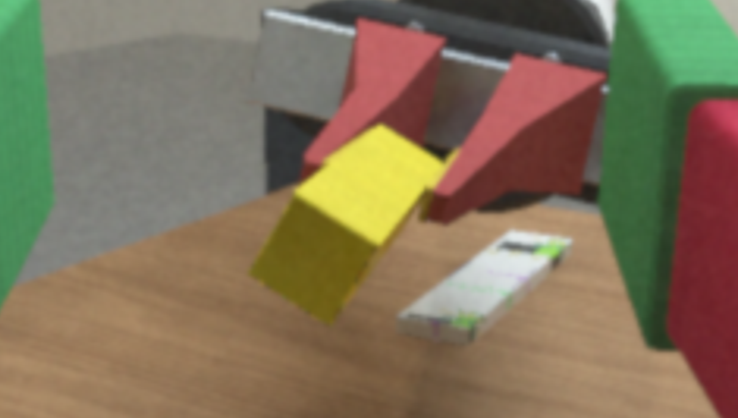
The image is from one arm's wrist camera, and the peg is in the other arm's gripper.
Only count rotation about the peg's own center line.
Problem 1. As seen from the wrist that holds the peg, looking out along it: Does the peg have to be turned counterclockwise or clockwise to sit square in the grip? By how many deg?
19° clockwise

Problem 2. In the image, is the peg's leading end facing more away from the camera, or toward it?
toward

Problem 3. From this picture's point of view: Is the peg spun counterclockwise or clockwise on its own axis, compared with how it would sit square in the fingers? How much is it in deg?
19° clockwise
